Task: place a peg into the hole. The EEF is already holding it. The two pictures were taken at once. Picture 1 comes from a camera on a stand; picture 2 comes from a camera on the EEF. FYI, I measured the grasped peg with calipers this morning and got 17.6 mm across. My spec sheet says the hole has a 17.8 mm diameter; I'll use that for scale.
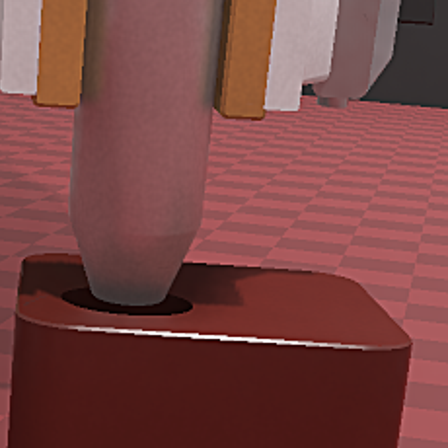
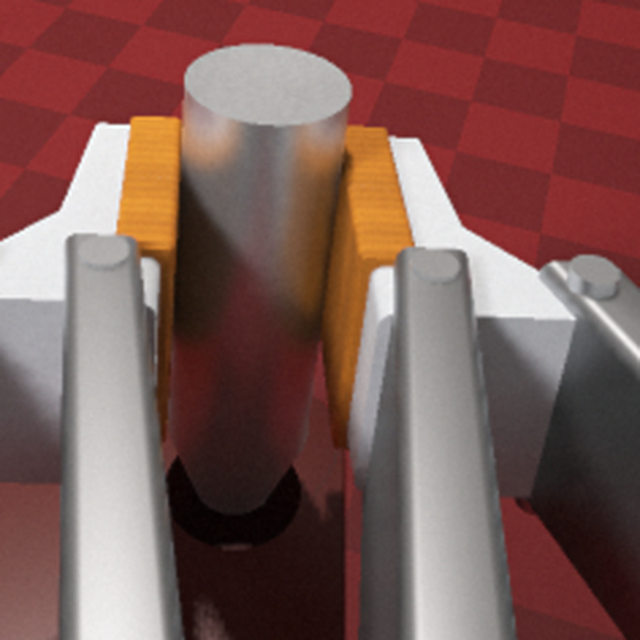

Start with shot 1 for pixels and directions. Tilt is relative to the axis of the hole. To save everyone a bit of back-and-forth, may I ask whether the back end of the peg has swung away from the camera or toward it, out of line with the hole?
Toward
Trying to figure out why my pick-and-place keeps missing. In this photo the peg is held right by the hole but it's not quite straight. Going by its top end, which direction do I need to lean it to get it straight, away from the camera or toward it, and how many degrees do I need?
Away from the camera, 5.3°
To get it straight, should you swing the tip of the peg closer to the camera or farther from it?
closer
